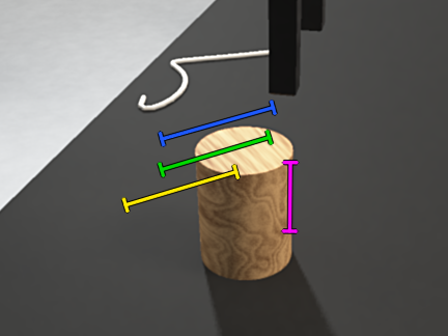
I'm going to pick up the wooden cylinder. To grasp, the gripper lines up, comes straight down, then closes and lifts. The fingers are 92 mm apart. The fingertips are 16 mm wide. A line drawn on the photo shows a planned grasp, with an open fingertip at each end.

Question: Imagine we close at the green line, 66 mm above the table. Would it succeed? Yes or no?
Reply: No
